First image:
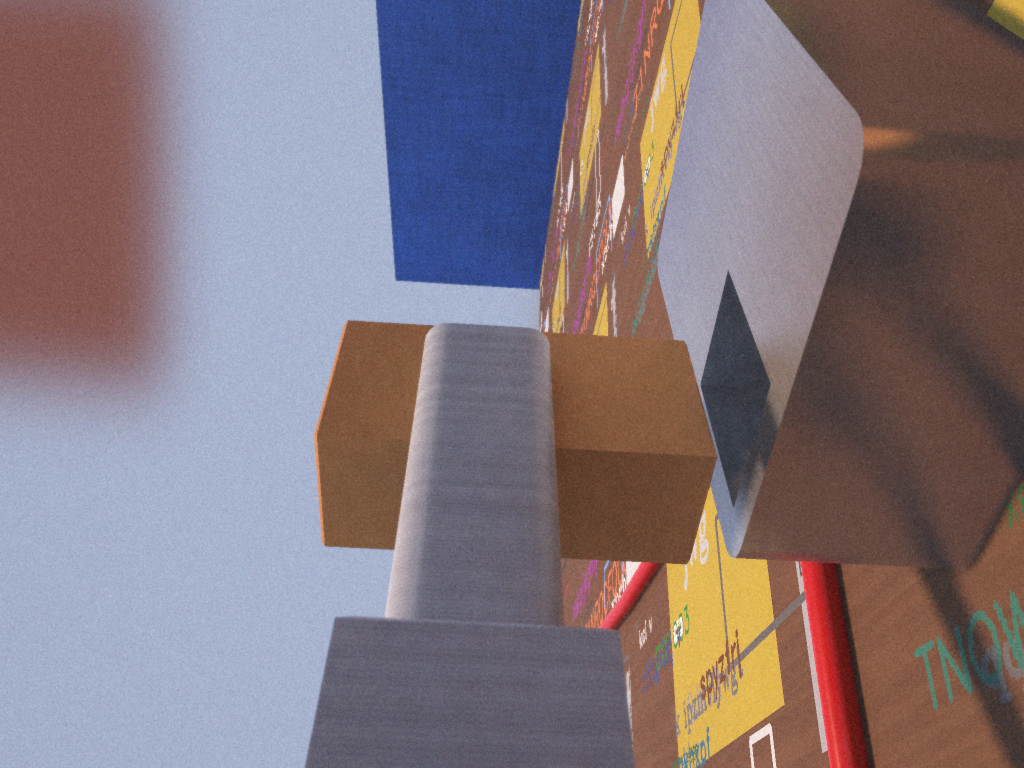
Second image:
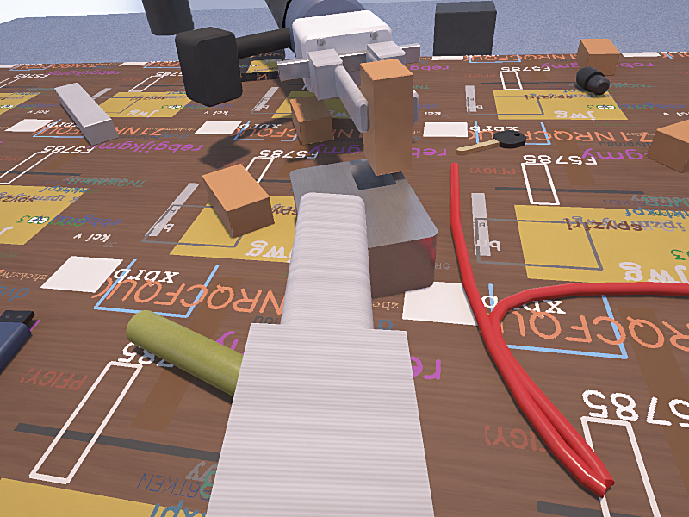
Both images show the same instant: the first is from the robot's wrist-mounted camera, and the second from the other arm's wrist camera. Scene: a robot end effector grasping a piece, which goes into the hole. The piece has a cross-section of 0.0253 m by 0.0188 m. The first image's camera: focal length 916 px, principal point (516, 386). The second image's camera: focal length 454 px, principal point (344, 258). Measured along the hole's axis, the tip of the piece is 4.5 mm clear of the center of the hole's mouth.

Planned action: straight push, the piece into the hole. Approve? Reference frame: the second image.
No. Shift the piece 8 mm to the left and 5 mm toward the viewer. Then slide it straight in.
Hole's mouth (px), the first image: (730, 384)
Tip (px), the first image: (688, 448)
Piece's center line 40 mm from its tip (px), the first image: (396, 432)
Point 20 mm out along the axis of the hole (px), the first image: (582, 375)
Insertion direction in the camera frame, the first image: [1.00, 0.06, 0.05]
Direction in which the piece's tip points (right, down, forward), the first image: [1.00, 0.06, 0.05]
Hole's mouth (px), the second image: (371, 174)
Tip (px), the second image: (386, 162)
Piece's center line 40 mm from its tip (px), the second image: (385, 86)
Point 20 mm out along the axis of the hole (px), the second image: (370, 139)
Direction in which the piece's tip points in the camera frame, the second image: [0.07, 0.77, 0.63]
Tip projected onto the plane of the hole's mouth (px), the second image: (386, 169)
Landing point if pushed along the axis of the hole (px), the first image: (720, 450)
